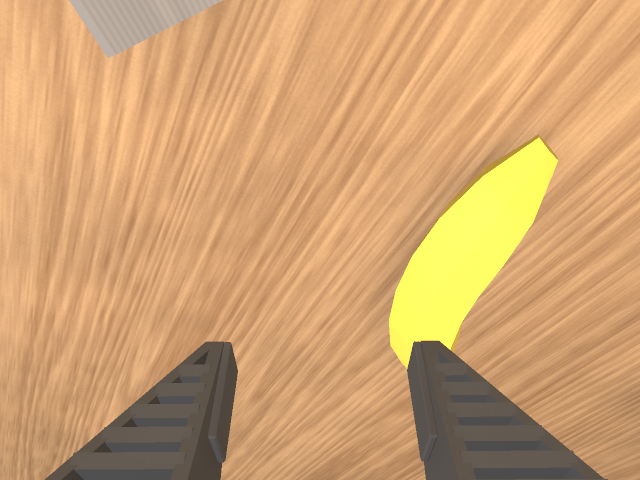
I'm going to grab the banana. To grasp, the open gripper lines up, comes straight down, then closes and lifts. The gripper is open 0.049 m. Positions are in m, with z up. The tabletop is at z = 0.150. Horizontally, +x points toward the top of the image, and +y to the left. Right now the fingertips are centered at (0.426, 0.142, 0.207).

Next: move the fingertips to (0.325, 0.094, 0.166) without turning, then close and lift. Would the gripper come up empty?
Yes.

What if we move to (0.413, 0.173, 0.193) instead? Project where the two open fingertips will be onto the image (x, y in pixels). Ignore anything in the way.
(150, 340) and (302, 339)

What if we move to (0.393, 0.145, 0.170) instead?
(251, 318) and (377, 318)

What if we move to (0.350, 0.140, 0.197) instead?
(268, 437) and (387, 436)

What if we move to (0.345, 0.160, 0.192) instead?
(221, 431) and (337, 431)
